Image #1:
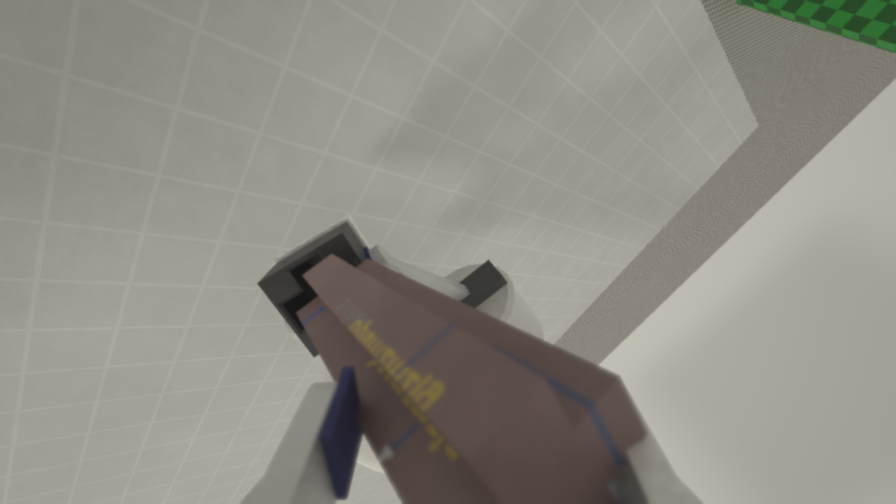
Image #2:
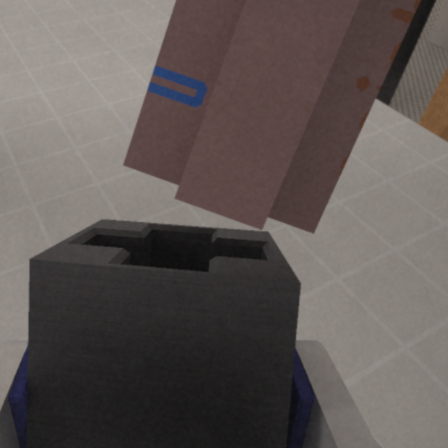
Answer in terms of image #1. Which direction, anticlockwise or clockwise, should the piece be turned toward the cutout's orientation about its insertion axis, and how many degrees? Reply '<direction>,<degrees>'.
clockwise,2

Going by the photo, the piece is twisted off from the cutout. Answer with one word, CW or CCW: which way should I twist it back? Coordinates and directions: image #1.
CW

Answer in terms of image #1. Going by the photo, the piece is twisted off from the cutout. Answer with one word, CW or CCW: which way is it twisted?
CCW

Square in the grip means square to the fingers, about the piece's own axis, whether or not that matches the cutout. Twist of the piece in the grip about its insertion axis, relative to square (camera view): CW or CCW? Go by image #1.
CCW

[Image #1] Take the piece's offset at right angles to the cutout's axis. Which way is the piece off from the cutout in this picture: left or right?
right

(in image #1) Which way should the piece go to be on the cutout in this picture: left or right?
left

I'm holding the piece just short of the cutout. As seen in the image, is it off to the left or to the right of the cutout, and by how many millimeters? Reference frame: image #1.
To the right, 5 mm

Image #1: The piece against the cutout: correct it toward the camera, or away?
away

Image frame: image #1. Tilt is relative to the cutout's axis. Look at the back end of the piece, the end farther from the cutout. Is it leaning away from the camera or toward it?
Toward it

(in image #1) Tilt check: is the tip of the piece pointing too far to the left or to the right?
left
